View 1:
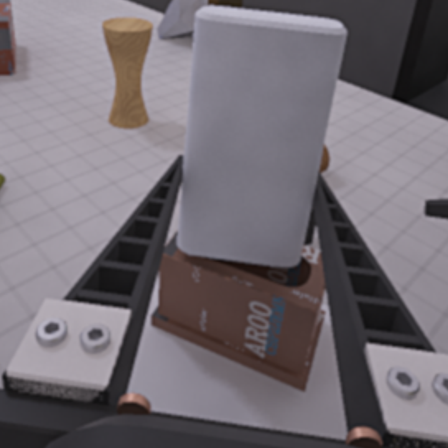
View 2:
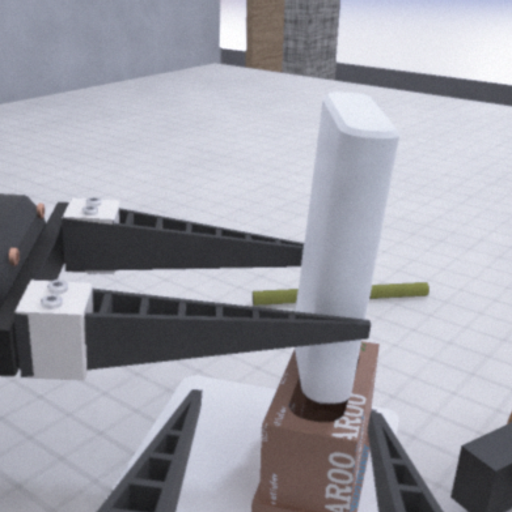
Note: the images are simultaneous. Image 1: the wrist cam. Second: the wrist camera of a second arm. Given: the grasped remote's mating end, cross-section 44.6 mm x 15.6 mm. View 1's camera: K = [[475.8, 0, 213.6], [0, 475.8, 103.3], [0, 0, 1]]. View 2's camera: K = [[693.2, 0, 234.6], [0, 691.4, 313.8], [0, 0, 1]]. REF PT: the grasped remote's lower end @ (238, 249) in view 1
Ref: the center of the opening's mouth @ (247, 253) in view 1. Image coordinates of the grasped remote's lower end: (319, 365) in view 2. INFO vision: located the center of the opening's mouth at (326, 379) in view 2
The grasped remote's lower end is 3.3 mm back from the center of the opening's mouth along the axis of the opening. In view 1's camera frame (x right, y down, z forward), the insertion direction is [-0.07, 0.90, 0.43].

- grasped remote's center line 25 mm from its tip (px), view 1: (246, 190)
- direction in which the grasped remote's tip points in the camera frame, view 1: [-0.10, 0.92, 0.38]
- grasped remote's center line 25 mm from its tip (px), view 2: (329, 300)
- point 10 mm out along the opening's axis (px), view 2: (328, 354)
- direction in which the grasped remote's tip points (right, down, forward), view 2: [-0.07, 0.86, 0.50]
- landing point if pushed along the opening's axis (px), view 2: (318, 373)
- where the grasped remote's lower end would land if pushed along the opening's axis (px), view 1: (237, 256)
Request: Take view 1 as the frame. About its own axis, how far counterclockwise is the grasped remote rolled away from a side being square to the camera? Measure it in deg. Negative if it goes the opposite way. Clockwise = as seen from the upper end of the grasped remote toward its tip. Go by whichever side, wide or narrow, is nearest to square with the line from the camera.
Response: 3
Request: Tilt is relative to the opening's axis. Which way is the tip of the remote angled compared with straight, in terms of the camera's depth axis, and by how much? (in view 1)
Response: Toward the camera, 4°
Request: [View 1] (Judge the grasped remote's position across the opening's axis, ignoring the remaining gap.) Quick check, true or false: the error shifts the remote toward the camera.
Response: True
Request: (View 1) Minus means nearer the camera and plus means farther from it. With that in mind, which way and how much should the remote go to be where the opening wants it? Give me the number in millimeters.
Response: +2 mm
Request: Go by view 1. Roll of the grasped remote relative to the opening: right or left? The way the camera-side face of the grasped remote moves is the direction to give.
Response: right
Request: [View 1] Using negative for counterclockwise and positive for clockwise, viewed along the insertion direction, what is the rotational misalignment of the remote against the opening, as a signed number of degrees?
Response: -18°
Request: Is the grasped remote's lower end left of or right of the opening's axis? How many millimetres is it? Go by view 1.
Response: 4 mm left
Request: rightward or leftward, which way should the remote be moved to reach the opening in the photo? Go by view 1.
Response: rightward
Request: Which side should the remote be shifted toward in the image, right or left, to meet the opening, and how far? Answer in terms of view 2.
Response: Right, 3 mm
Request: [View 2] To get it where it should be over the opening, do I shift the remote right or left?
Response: right
